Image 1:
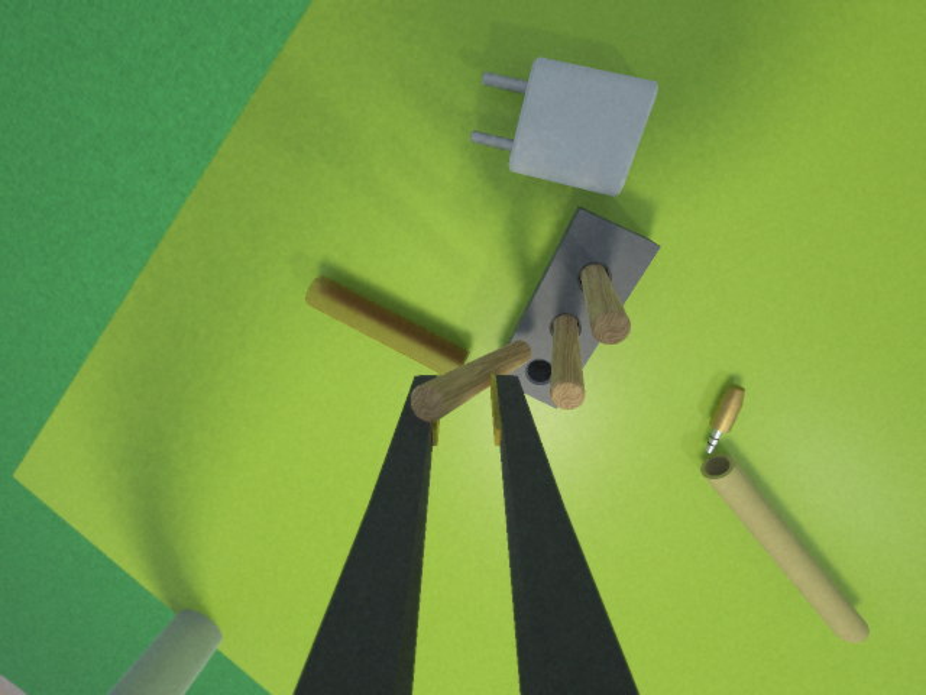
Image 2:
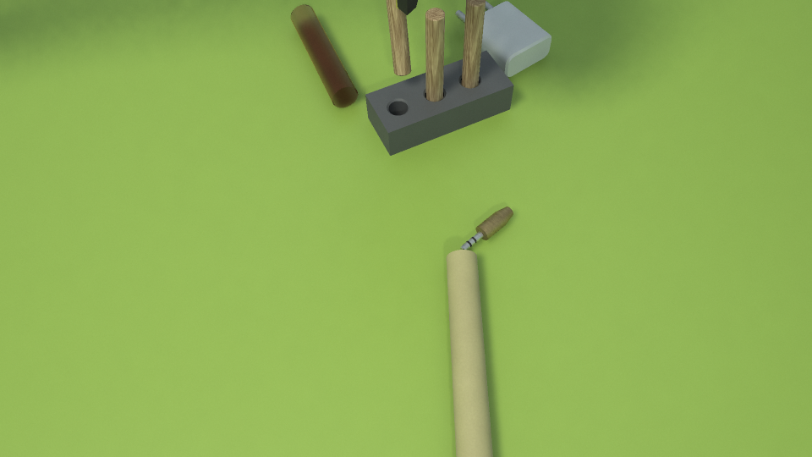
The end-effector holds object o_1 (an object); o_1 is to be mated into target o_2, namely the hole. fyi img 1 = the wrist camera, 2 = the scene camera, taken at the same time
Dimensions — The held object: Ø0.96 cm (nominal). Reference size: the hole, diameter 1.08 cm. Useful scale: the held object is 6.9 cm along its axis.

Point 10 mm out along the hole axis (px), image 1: [538, 382]
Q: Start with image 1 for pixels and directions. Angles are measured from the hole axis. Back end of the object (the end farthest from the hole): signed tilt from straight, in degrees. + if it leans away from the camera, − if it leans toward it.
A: -10°
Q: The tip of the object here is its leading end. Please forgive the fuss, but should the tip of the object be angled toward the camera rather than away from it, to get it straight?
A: Yes
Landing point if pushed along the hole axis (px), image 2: [403, 86]
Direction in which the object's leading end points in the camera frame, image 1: [0.45, -0.16, 0.88]
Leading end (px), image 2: [402, 72]
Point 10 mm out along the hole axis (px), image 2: [397, 94]
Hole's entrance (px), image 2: [398, 106]
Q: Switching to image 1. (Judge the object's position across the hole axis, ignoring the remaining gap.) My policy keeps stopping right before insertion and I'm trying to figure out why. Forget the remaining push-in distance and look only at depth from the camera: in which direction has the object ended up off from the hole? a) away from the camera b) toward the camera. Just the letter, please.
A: b
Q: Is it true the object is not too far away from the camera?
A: Yes
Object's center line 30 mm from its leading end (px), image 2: [397, 19]
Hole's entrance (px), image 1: [539, 372]
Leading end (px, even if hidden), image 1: [520, 352]
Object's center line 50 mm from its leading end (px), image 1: [462, 384]
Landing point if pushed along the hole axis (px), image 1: [522, 341]
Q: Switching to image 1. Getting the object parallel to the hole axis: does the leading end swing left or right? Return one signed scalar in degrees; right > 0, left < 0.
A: -15
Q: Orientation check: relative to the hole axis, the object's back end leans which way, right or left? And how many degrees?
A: Left, 15°
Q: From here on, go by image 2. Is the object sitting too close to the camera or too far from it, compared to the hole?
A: Too far
